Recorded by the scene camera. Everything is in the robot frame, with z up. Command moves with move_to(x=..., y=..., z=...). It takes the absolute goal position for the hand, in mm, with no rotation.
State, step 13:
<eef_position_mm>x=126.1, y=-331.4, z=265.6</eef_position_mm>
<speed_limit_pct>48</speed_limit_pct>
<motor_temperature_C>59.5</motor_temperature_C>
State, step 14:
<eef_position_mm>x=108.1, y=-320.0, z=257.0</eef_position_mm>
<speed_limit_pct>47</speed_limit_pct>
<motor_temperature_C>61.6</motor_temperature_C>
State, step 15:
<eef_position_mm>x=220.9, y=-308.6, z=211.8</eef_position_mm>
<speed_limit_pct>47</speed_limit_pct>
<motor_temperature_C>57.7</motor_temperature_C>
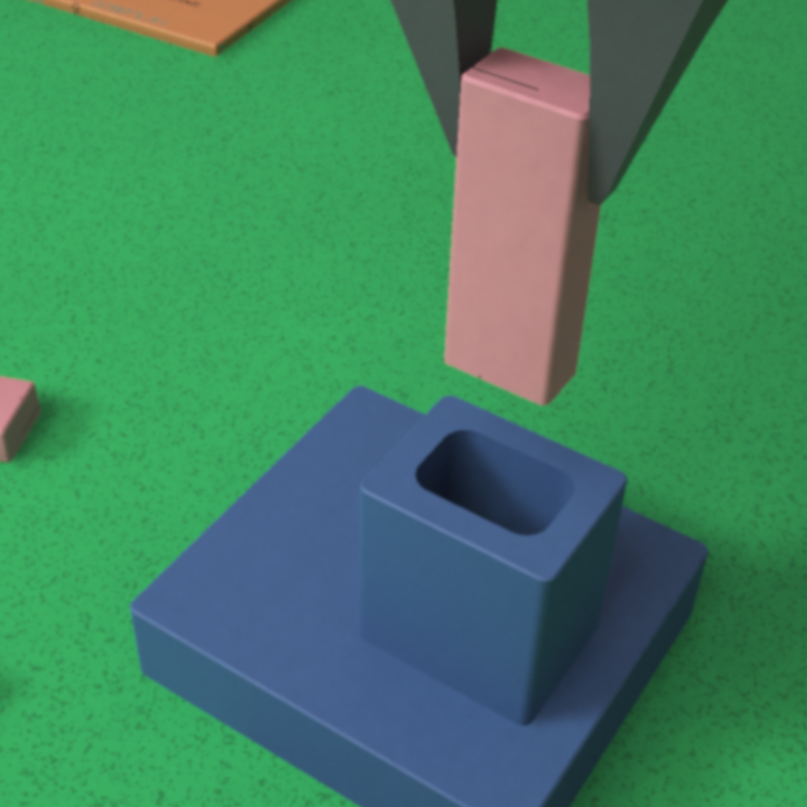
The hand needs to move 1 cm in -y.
move_to(x=220.9, y=-318.6, z=211.8)
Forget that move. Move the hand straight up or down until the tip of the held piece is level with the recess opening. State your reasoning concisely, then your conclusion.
Now at x=220.9, y=-308.6, z=211.8
Move by x=0.0, y=0.0, z=-29.9
x: 220.9 + 0.0 = 220.9
y: -308.6 + 0.0 = -308.6
z: 211.8 - 29.9 = 181.9
=> move_to(x=220.9, y=-308.6, z=181.9)
